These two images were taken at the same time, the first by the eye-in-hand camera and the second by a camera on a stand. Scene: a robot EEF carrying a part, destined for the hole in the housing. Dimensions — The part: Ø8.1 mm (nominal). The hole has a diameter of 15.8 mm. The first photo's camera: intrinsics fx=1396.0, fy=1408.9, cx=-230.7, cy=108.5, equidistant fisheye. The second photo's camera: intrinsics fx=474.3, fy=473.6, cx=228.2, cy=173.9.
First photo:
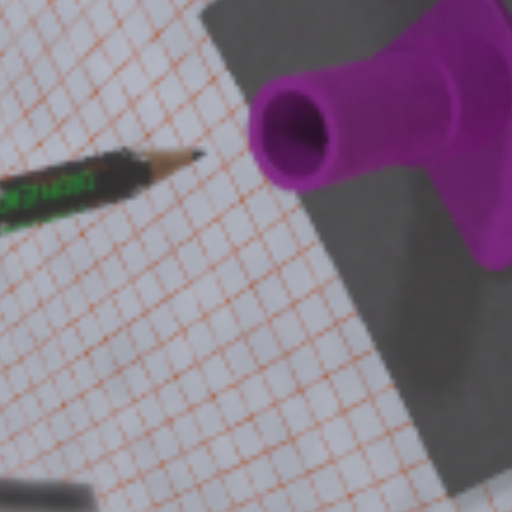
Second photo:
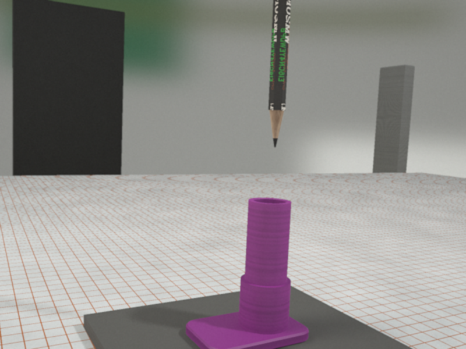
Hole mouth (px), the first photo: (291, 135)
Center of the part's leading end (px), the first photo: (204, 152)
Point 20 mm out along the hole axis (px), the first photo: (221, 152)
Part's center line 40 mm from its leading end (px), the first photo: (36, 197)
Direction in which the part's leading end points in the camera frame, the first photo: [0.83, -0.14, 0.54]
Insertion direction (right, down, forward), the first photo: [0.85, -0.14, 0.51]
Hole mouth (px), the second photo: (269, 200)
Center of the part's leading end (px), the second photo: (274, 147)
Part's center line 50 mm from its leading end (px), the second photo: (280, 40)
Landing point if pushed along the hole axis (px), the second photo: (272, 201)
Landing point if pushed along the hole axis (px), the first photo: (298, 129)
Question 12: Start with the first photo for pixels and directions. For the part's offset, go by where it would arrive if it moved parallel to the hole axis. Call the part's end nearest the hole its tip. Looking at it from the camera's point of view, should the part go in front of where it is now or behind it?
behind
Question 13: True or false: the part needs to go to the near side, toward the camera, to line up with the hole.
False
